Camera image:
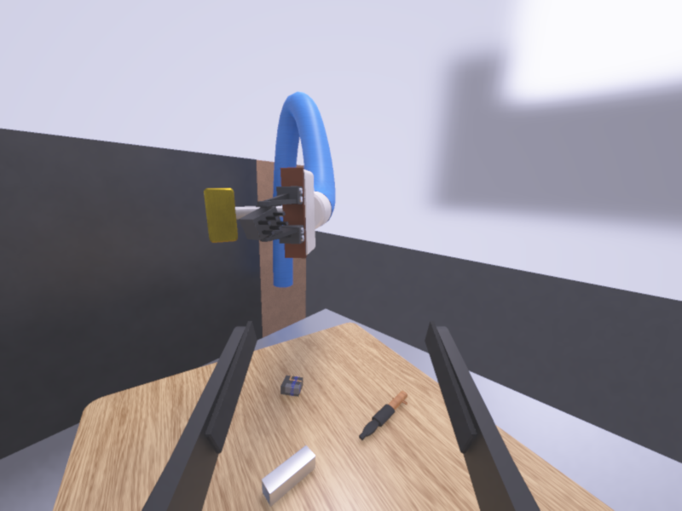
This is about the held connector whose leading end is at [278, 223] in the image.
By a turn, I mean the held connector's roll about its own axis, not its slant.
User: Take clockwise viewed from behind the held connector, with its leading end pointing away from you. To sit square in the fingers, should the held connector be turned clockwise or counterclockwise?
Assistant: counterclockwise

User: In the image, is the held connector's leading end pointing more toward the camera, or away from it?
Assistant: toward
